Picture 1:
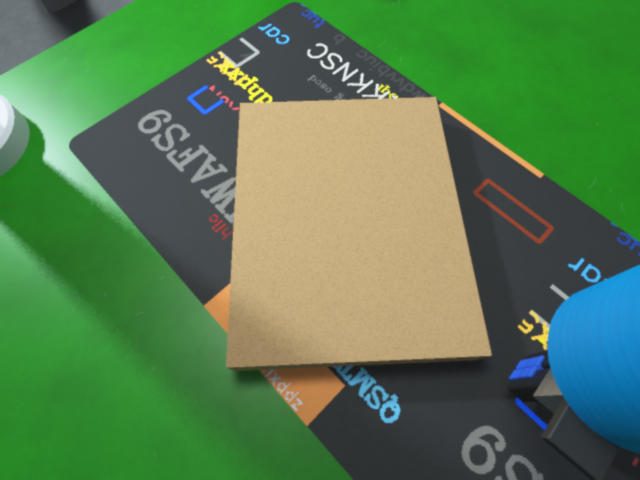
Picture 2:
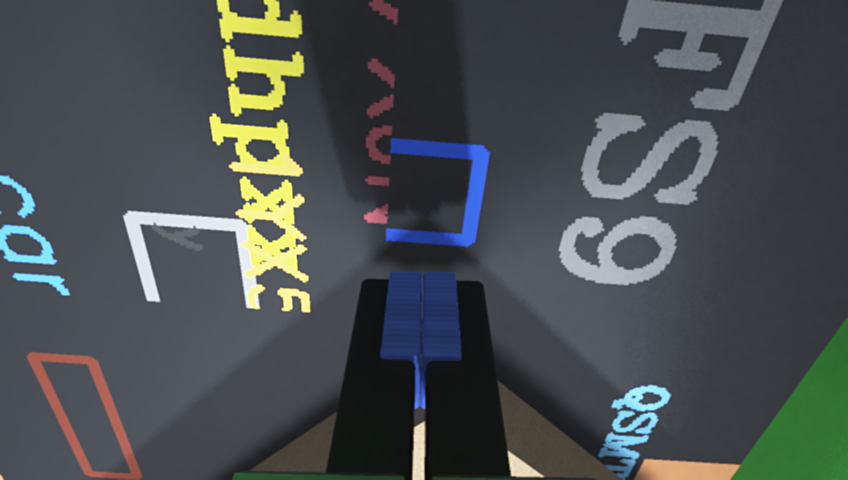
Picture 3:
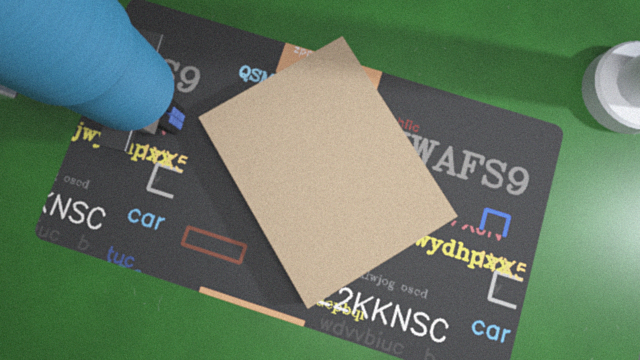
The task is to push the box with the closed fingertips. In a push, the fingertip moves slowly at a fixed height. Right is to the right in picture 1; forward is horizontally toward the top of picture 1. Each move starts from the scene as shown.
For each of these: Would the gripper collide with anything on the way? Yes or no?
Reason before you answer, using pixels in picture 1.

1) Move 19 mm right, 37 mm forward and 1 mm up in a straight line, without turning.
Path of the gripper's tip: (525, 378) to (542, 316)
Height above the table: 13 mm to 14 mm
Nothing is in the way.
Answer: No

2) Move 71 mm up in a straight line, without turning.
Path of the gripper's tip: (525, 378) to (606, 366)
Height above the table: 13 mm to 84 mm
Nothing is in the way.
Answer: No

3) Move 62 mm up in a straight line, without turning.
Path of the gripper's tip: (525, 378) to (593, 368)
Height above the table: 13 mm to 75 mm
Nothing is in the way.
Answer: No
